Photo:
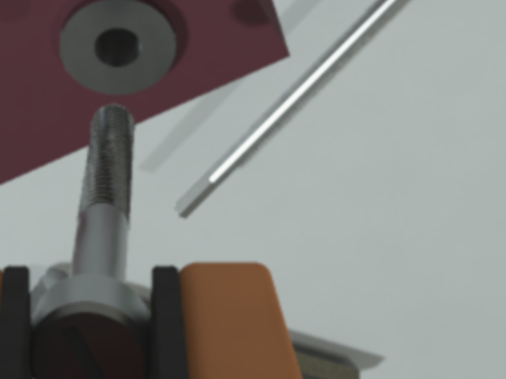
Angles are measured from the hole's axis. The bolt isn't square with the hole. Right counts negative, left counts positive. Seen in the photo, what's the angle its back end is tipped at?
4°
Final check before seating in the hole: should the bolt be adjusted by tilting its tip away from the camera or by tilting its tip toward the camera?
It should be adjusted by tilting its tip 13° toward the camera.
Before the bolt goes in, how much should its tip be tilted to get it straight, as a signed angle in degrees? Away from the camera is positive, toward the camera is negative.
-13°
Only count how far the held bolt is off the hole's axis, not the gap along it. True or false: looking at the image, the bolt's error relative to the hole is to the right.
False
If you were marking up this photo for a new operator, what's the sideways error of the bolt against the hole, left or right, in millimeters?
Left, 1 mm
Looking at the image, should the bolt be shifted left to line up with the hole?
No
